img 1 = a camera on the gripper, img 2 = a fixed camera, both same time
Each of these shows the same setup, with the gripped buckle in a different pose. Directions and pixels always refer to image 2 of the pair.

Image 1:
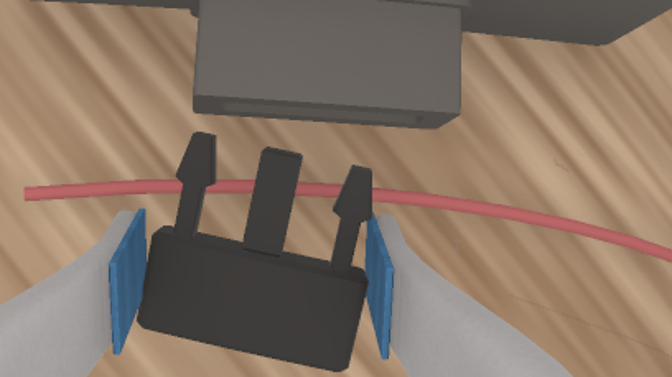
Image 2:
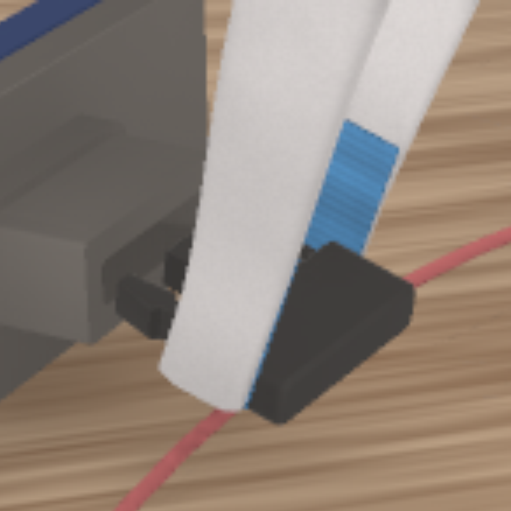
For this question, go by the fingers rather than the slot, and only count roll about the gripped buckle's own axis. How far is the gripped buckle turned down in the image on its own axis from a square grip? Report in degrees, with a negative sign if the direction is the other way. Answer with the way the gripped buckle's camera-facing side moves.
4
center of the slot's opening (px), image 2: (155, 246)
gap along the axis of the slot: 7.9 mm

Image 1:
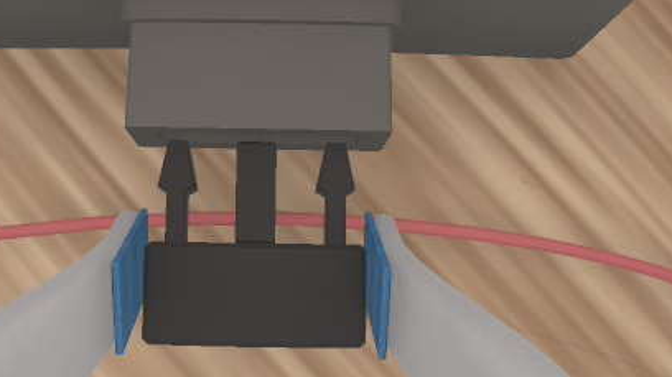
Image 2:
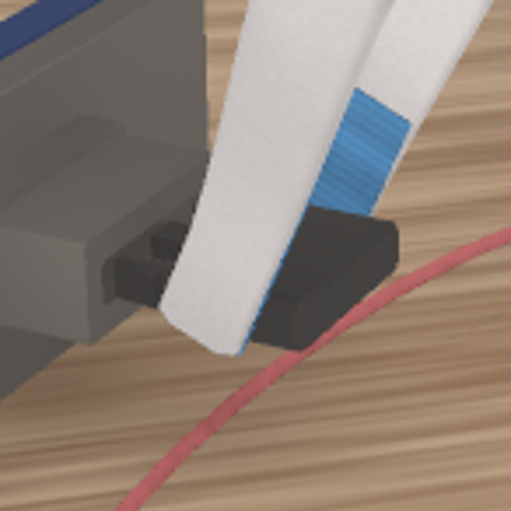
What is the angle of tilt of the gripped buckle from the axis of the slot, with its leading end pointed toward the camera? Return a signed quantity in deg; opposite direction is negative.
0
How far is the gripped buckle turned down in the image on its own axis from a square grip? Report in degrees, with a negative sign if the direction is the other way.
0
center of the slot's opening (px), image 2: (155, 246)
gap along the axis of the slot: 1.2 mm

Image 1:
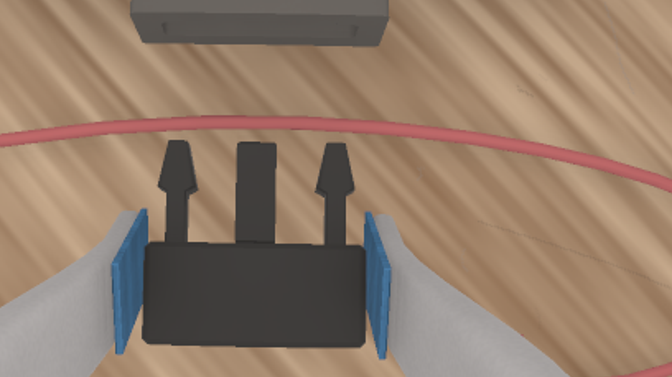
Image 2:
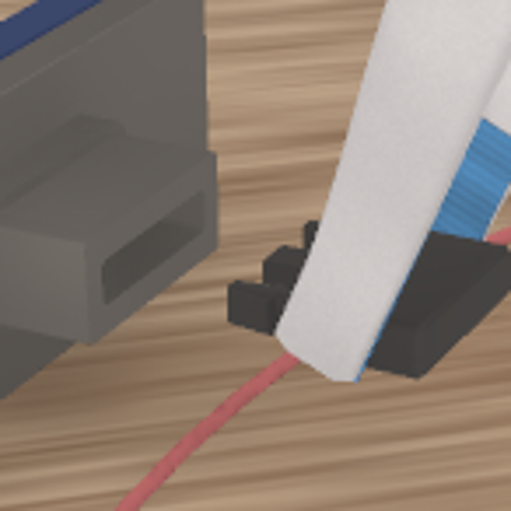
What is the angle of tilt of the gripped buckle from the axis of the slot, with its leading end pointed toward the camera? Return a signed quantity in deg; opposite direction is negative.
0
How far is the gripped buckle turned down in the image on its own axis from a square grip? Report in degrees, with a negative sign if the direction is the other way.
0
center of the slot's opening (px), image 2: (155, 246)
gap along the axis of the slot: 22.7 mm

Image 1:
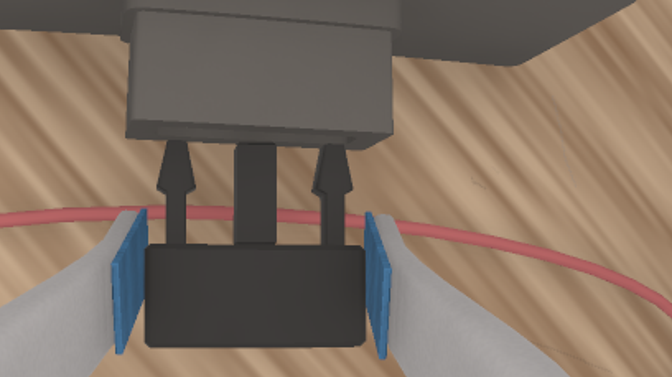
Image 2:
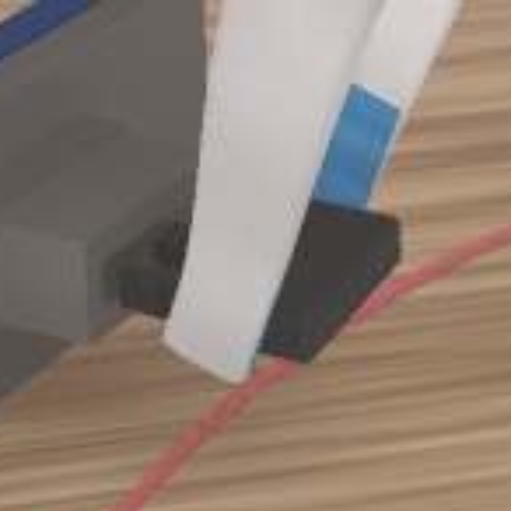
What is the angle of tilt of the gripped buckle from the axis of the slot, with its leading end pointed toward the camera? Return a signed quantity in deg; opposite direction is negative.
1
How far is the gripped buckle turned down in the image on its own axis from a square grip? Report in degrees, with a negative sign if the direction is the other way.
-8
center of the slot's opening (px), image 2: (155, 246)
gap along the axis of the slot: 1.8 mm

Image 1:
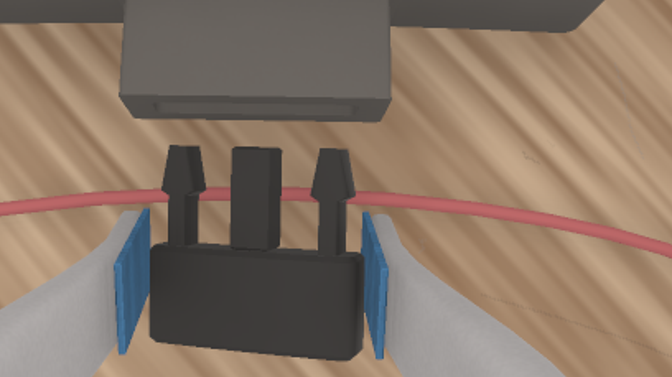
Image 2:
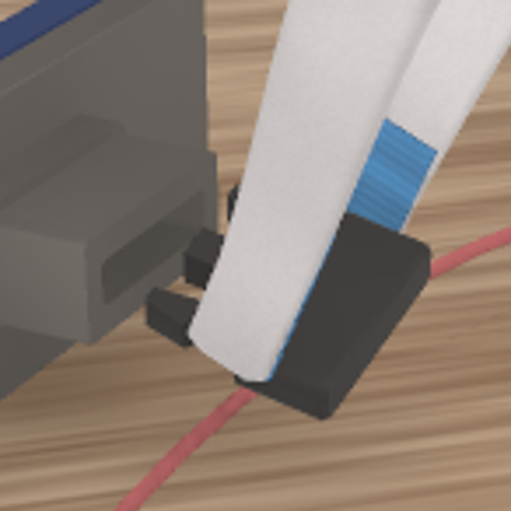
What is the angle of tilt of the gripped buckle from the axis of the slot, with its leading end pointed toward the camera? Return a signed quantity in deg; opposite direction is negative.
5
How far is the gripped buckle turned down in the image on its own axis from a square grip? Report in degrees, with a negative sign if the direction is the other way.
19
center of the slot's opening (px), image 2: (155, 246)
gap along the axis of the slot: 7.1 mm

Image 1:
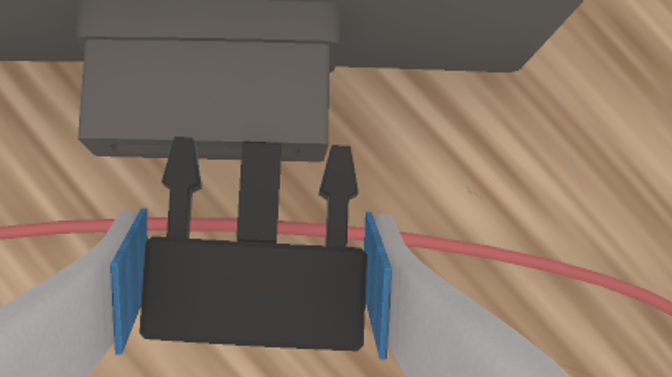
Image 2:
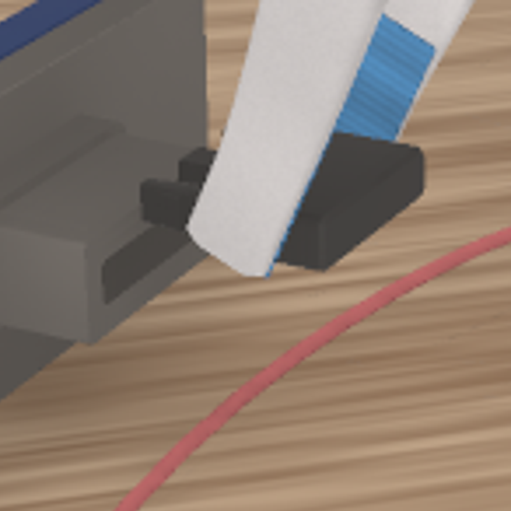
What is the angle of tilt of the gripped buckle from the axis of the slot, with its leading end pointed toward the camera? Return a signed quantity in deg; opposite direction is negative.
-2
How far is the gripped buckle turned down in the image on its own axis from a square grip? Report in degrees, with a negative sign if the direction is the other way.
0
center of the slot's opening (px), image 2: (155, 246)
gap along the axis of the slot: 0.7 mm
